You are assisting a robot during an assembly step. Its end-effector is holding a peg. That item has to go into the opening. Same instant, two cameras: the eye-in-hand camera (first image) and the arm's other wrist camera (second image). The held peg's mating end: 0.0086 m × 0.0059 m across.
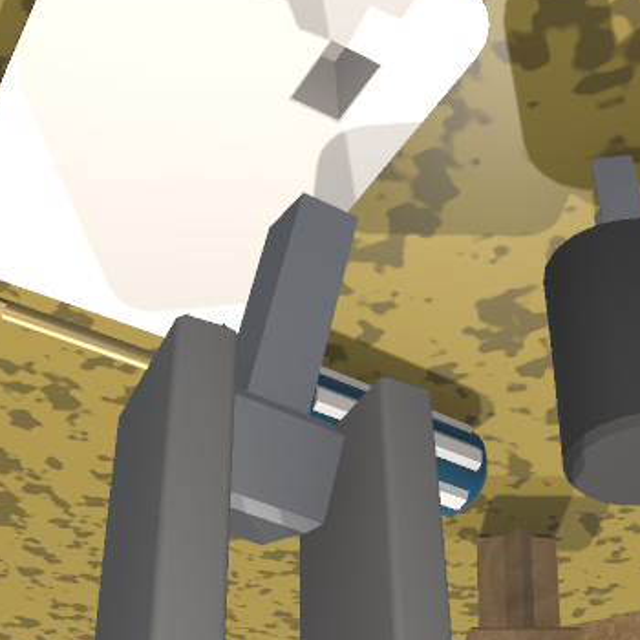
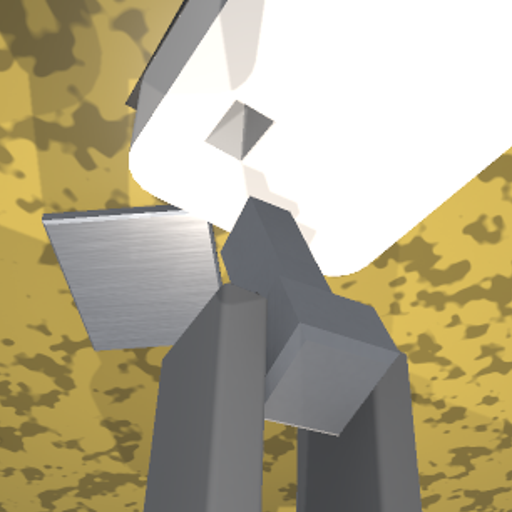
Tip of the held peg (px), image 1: (312,222)
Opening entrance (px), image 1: (335,82)
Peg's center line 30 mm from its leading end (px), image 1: (234,510)
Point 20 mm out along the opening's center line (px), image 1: (342,192)
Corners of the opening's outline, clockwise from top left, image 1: (332,41), (381,66), (338,121), (291,99)
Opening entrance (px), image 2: (238,132)
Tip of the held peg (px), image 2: (254,232)
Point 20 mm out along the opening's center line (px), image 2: (232,234)
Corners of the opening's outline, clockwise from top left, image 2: (236,100), (274,122), (240,162), (204,142)
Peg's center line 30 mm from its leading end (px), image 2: (320,383)
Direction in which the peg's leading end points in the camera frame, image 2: [-0.25, -0.67, 0.70]
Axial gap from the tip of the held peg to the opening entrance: 22 mm
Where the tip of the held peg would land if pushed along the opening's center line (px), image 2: (259,119)
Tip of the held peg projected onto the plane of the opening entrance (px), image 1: (309,100)
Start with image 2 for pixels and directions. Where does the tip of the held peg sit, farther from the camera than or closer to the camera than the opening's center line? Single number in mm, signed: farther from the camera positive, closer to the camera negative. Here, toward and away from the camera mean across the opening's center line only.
-3
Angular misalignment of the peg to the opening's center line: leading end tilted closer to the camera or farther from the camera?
Farther
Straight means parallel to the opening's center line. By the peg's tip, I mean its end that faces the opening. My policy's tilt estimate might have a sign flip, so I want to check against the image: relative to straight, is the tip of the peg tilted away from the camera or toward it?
The tip is tilted away from the camera.
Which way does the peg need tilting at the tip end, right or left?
Right
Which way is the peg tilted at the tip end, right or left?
Left
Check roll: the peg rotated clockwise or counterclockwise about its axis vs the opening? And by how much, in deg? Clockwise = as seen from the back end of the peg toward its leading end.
Counterclockwise, 4°
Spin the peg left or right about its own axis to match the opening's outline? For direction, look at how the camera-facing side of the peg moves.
Right
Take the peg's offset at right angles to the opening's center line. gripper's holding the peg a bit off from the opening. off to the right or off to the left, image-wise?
to the right
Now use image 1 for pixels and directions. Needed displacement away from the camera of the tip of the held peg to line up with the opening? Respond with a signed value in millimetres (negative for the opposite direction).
-2
